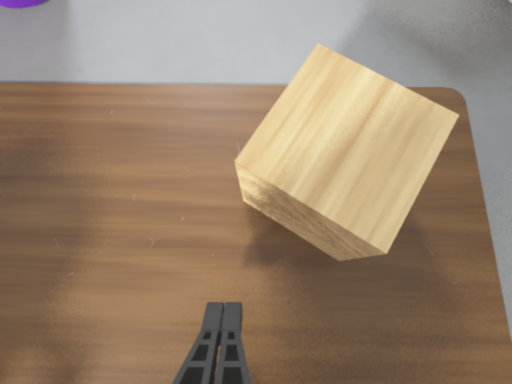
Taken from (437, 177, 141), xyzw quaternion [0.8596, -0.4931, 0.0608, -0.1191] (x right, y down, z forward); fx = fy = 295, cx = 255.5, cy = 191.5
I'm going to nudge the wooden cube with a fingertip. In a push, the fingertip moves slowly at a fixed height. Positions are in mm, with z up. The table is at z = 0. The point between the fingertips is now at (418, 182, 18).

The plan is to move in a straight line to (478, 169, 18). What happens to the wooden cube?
It slides, and turns counterclockwise by about 15° (seen from above).
